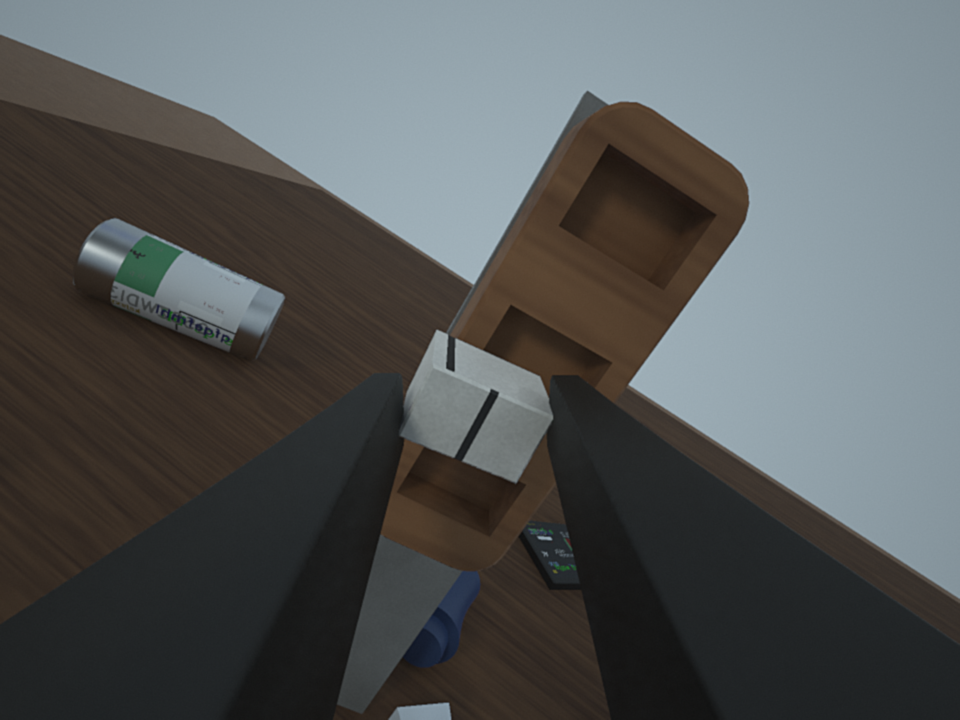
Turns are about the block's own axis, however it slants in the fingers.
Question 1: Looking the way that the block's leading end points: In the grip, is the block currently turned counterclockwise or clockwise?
clockwise
